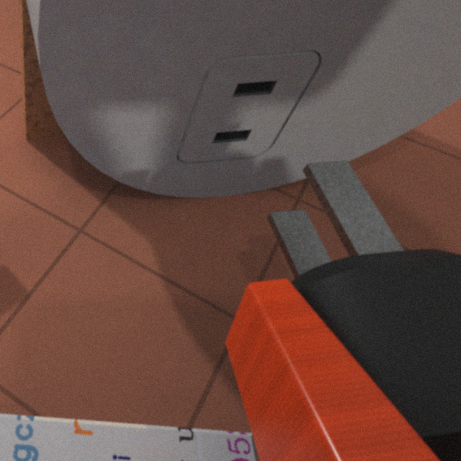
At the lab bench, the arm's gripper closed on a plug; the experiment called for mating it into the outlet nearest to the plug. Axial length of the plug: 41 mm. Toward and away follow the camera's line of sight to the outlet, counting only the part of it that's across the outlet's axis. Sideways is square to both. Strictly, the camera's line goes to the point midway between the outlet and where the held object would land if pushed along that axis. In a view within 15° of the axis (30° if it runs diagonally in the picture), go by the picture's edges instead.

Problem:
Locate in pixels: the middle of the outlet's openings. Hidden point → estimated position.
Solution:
(242, 114)

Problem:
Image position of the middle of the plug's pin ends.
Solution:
(302, 189)

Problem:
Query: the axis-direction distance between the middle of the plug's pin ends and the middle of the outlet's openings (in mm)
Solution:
25.7

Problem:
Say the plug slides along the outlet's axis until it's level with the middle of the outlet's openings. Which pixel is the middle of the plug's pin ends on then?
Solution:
(243, 88)

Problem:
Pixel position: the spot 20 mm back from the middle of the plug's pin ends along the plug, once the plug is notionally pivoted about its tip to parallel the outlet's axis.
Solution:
(368, 300)

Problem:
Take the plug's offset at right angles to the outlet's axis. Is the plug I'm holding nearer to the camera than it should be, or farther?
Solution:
It's nearer than it should be.

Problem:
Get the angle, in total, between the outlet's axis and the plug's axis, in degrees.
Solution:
2
